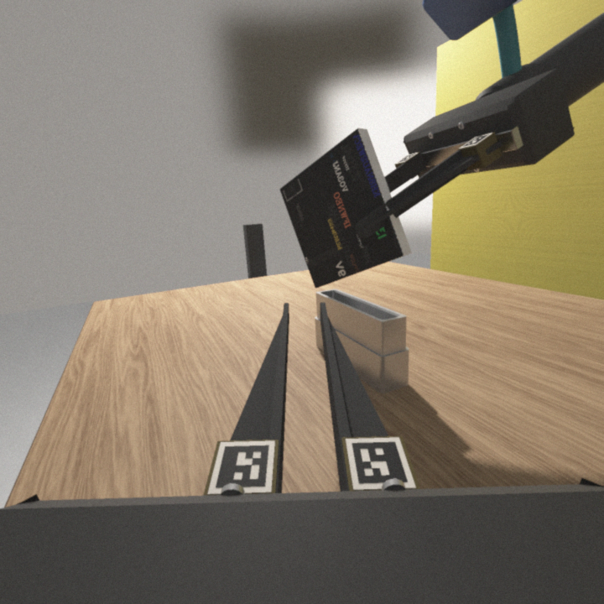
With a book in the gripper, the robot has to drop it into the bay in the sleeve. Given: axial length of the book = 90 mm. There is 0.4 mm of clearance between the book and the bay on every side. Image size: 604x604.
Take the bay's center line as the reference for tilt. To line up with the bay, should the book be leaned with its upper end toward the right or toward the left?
Its upper end should be leaned toward the right.
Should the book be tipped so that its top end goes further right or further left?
right
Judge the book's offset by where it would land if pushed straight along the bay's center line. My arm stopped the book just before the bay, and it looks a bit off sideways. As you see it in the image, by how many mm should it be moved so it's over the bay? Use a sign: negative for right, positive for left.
+3.2 mm
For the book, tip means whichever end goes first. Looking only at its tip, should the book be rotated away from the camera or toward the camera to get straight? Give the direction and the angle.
Away from the camera, 12.0°
